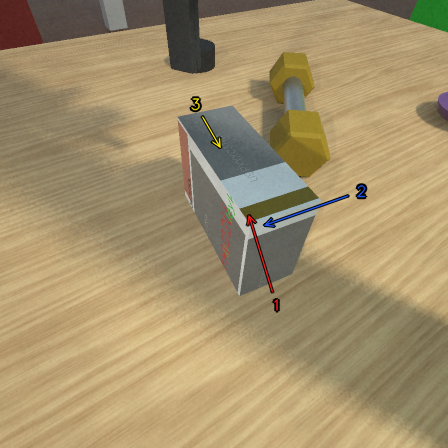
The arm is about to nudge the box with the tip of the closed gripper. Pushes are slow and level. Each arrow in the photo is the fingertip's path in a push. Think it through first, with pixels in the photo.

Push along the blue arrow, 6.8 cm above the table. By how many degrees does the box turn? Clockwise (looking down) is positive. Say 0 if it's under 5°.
Center of mass: (235, 196)
Path: (347, 195) to (265, 225)
Looking along the push, its line passes 5.2 cm left of the center of mass.
Pushing on the left turns it clockwise.
Answer: 30
